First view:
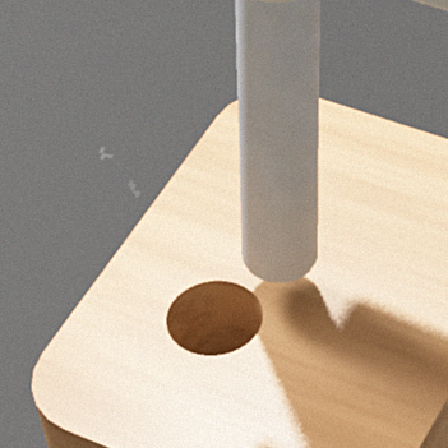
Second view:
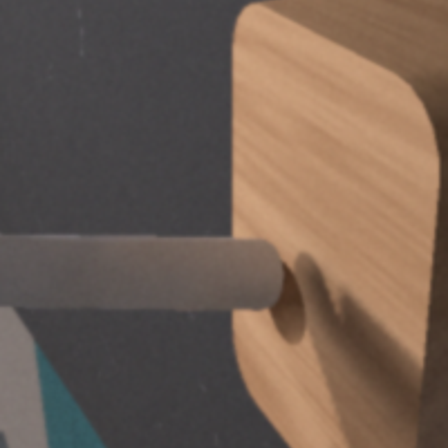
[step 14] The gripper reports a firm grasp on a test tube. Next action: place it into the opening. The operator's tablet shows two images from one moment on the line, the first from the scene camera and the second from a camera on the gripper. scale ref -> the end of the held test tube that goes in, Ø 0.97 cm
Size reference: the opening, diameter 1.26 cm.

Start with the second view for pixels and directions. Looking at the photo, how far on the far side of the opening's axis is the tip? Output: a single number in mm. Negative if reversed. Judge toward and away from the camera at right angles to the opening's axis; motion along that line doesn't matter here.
-9
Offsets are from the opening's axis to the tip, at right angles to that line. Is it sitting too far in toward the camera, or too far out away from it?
Too far in toward the camera
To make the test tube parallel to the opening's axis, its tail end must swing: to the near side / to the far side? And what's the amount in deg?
4° to the far side
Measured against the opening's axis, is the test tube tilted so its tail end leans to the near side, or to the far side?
Near side
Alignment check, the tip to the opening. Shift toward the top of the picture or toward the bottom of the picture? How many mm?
4 mm down
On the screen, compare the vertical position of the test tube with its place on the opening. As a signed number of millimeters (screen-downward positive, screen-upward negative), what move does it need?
+4 mm
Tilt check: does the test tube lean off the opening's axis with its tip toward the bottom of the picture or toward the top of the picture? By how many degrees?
11° down
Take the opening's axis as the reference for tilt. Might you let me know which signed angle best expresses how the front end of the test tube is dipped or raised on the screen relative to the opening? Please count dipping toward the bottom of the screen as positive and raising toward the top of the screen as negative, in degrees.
+11°
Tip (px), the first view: (279, 261)
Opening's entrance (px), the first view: (214, 317)
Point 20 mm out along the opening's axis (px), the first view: (198, 213)
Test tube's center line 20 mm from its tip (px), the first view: (278, 131)
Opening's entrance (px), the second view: (284, 301)
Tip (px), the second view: (267, 274)
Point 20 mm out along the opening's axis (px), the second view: (143, 325)
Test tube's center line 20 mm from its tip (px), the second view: (118, 272)
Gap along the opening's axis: 5 mm
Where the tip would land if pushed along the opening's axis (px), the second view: (304, 268)
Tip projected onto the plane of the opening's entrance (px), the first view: (282, 286)
